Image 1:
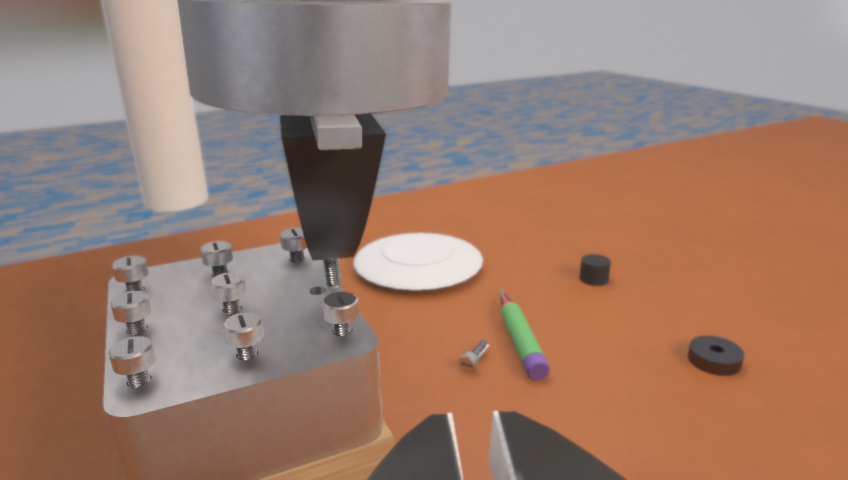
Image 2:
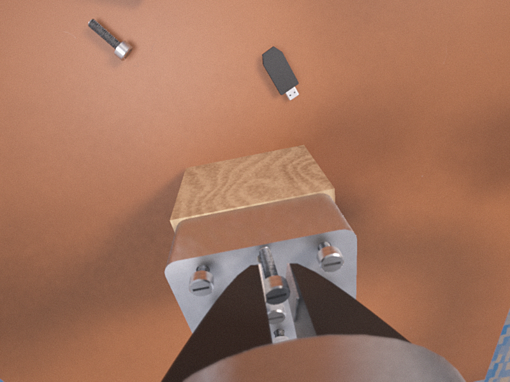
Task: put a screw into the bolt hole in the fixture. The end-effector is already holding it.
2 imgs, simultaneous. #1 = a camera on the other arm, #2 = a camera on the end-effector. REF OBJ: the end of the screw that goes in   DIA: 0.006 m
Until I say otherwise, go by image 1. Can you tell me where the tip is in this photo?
(333, 284)

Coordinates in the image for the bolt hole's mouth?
(317, 290)

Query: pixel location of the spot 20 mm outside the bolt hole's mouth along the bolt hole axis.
(312, 241)

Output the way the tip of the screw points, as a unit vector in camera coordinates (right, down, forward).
[0.03, 0.87, 0.49]

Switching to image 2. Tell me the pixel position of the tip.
(264, 251)

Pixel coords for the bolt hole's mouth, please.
(263, 258)

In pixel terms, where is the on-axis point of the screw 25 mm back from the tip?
(276, 295)

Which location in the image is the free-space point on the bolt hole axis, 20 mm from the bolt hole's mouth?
(268, 291)

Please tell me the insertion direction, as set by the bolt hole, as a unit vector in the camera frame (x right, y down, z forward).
[-0.08, -0.48, 0.87]

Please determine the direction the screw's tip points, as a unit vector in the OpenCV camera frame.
[-0.16, -0.52, 0.84]

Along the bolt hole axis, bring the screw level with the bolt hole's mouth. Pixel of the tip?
(264, 248)

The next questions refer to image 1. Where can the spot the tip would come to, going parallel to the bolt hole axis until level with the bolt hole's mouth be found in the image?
(334, 288)

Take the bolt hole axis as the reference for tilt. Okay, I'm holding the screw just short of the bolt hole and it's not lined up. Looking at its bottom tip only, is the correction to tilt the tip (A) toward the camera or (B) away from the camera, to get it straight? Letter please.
A

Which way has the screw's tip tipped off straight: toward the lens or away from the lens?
Away from the lens, by 5°.

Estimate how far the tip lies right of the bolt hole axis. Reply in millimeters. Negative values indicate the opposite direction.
6

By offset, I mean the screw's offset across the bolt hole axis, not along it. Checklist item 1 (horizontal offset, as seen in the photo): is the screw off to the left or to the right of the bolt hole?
Right

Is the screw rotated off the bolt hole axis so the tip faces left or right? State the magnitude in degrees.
Right, 2 deg
